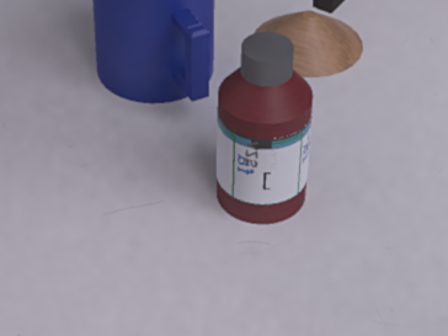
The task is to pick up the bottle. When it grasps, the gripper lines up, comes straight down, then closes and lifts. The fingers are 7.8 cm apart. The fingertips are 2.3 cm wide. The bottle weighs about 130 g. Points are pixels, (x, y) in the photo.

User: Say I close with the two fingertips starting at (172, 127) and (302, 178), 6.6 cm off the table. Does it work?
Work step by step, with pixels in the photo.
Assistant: Way in: clear.
Between the pads: nothing. They close 0.5 cm to the side of it.
Answer: No.
